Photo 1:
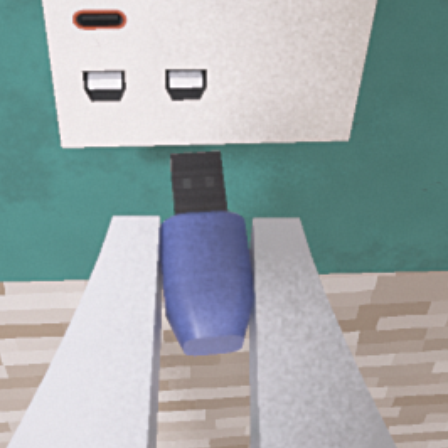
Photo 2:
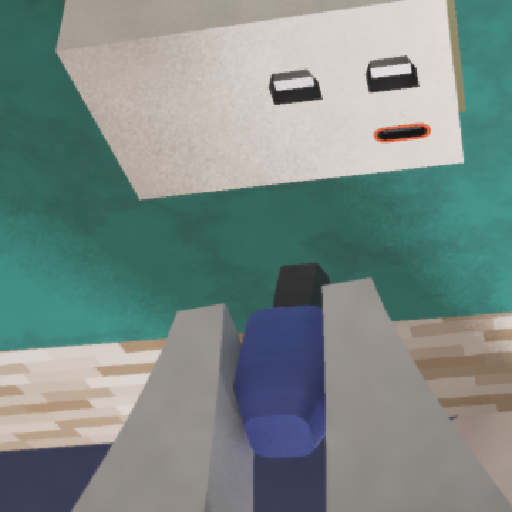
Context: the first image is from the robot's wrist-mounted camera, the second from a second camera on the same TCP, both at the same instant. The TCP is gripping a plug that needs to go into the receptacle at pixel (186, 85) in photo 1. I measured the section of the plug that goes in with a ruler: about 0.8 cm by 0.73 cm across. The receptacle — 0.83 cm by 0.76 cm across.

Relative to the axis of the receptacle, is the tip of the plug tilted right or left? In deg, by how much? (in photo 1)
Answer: 0 degrees
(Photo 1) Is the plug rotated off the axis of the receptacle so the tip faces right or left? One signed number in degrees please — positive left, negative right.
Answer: 0
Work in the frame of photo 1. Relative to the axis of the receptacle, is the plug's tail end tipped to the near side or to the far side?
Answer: far side
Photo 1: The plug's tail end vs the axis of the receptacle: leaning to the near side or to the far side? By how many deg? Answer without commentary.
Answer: far side, 18 degrees
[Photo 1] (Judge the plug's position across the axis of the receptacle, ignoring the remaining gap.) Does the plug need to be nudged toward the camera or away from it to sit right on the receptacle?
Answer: Away from it
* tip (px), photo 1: (194, 163)
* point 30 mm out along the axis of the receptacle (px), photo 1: (195, 188)
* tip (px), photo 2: (303, 281)
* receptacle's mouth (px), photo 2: (294, 87)
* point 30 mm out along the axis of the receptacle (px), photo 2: (290, 238)
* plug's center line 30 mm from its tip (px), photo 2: (280, 433)
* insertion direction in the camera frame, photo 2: [0.02, -0.83, 0.55]
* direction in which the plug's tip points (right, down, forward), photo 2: [0.12, -0.63, 0.76]
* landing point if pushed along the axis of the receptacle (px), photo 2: (306, 118)
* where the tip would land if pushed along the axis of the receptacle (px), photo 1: (184, 51)
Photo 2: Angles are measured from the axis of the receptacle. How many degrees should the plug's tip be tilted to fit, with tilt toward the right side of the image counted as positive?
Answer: -6°
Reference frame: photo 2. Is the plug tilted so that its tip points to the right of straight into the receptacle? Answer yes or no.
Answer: yes
